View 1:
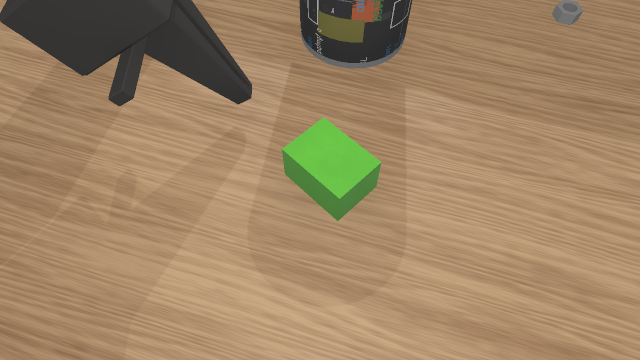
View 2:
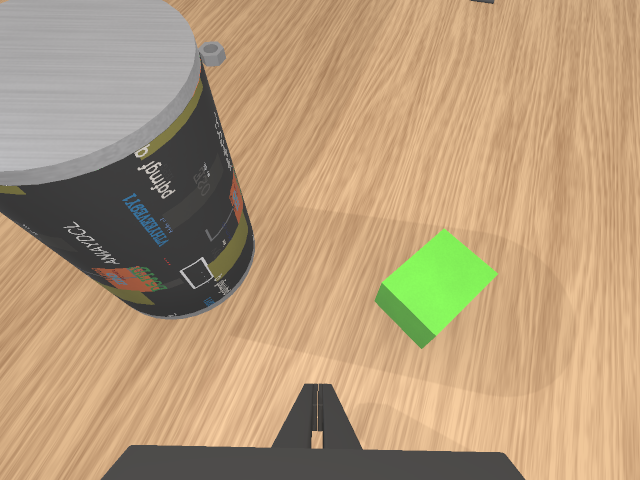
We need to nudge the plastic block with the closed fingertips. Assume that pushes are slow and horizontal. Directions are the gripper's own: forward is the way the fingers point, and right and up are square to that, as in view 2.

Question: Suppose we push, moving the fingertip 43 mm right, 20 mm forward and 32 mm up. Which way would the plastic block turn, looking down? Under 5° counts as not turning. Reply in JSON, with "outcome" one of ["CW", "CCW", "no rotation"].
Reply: {"outcome": "no rotation"}
